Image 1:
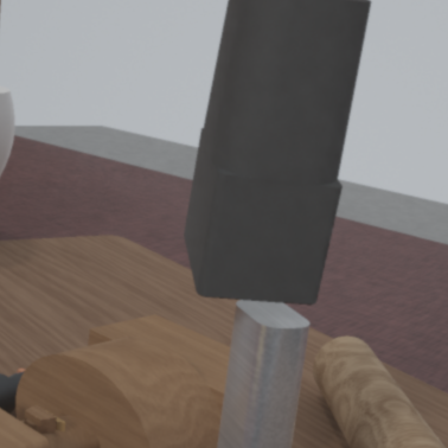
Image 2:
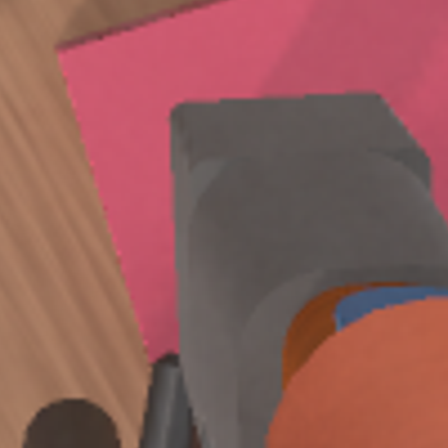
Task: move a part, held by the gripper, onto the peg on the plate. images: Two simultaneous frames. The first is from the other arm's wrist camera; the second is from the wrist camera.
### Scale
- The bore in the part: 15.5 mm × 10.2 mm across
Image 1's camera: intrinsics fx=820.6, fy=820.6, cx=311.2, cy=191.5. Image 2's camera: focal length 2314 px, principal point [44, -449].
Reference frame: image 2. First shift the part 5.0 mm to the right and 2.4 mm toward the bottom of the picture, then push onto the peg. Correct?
No. Tilt the part's tail end 9 degrees toward the top of the picture, pivoting on its leading end. Roll it 14 degrees anticlockwise, as seen from its tail end. Then make that move, and push it straight on.
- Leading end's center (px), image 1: [246, 267]
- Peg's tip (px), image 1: [272, 312]
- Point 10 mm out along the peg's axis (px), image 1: [280, 255]
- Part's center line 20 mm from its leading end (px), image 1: [268, 154]
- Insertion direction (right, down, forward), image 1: [-0.14, 0.98, 0.16]
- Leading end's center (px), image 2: [283, 234]
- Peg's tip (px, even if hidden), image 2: [329, 251]
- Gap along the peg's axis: 6.8 mm
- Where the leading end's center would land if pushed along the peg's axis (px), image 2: [274, 225]
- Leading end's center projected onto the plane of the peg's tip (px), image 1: [241, 306]
